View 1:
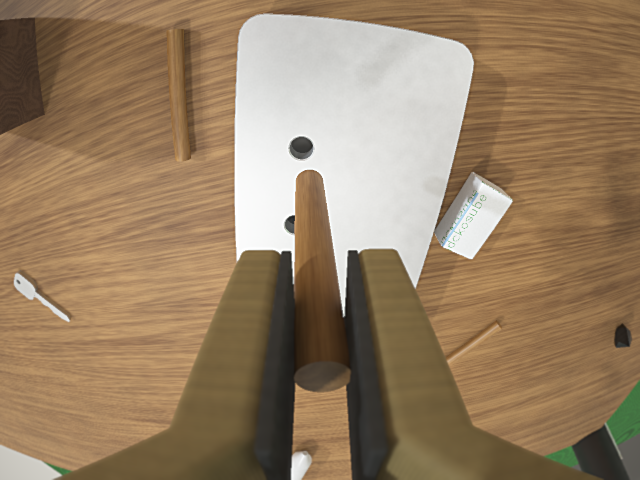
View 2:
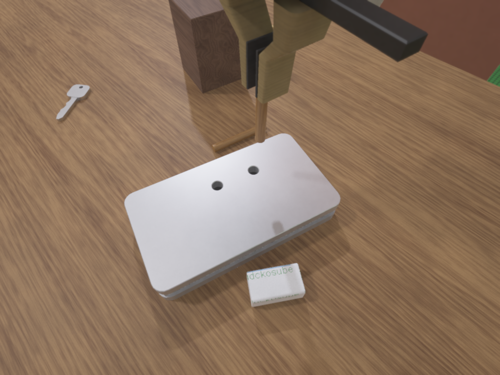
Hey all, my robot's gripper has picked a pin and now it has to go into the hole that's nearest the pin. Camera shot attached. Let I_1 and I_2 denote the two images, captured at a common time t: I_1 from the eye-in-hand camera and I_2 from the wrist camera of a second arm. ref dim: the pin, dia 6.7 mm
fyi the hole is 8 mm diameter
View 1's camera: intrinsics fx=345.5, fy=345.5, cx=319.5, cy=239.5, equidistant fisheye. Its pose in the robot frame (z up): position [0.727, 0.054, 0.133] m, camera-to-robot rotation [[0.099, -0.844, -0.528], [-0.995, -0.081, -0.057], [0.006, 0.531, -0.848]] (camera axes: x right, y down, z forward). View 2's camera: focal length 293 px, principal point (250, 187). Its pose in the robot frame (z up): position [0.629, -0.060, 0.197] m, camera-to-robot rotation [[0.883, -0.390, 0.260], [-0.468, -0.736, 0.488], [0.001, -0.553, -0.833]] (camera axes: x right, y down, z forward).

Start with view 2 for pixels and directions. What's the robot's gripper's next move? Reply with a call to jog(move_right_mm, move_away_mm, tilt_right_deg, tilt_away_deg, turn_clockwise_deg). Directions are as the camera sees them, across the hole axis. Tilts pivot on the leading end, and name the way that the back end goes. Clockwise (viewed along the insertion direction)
jog(-3.9, 1.5, 0, 3, 0)
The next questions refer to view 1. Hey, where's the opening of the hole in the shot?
(301, 148)
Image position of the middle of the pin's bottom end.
(309, 182)
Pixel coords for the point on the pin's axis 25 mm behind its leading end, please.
(313, 241)
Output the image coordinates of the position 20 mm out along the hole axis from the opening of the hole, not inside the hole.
(298, 169)
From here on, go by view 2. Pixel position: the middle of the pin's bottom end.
(260, 139)
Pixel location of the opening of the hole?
(253, 170)
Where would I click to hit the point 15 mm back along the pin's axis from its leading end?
(260, 122)
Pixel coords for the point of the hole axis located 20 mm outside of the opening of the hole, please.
(253, 152)
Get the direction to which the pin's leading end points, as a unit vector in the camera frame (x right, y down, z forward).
[0.00, 0.50, 0.86]
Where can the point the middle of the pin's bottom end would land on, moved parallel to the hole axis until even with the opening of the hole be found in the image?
(258, 171)
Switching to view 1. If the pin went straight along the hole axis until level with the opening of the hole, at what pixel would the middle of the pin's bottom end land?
(311, 141)
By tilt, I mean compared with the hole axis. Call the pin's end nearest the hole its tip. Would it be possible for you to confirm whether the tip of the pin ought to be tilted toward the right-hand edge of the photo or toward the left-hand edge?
It ought to be tilted toward the right-hand edge.
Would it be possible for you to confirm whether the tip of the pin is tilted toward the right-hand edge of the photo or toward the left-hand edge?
It is tilted toward the left-hand edge.
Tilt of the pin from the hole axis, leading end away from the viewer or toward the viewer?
toward
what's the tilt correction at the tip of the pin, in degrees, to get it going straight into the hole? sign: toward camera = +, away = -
-2°
